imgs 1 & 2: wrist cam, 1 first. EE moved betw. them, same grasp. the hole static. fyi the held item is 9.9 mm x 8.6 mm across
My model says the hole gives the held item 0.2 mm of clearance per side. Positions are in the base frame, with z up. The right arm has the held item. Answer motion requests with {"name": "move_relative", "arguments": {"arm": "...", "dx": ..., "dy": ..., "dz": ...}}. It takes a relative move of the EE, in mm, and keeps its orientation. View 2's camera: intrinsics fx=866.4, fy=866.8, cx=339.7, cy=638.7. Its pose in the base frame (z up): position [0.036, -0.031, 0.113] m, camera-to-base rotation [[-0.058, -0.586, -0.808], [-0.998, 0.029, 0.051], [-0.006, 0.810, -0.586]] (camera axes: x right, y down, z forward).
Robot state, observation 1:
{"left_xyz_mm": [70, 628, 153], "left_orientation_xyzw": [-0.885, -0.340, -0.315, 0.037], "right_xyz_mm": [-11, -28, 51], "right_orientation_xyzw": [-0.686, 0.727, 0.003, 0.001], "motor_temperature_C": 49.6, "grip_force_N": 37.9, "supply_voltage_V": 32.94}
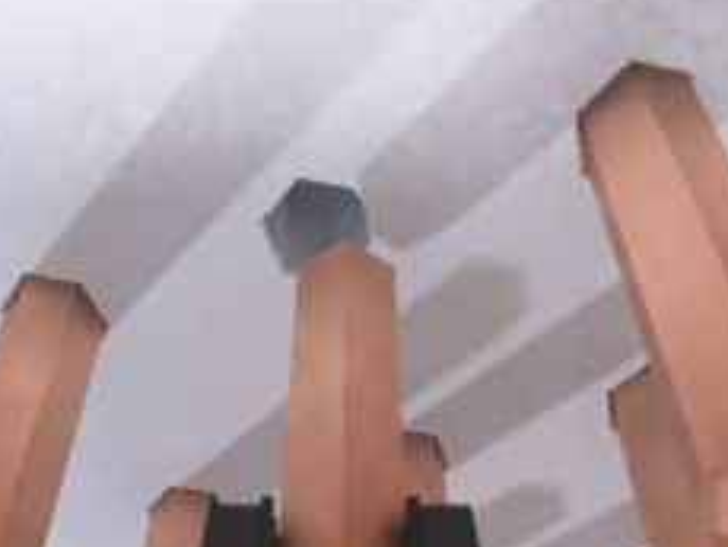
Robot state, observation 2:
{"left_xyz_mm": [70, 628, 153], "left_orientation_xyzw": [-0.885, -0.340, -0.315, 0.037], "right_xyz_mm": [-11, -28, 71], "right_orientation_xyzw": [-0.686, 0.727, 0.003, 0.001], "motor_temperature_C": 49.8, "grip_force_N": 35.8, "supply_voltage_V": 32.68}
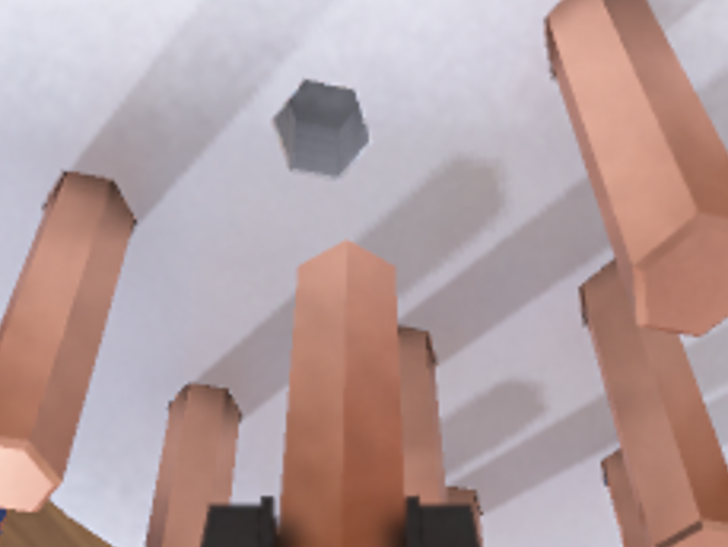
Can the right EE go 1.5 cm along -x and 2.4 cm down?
{"name": "move_relative", "arguments": {"arm": "right", "dx": -15, "dy": 0, "dz": -24}}
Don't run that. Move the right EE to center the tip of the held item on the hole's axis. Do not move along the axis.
{"name": "move_relative", "arguments": {"arm": "right", "dx": 2, "dy": 3, "dz": 0}}
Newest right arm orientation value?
[-0.686, 0.727, 0.003, 0.001]
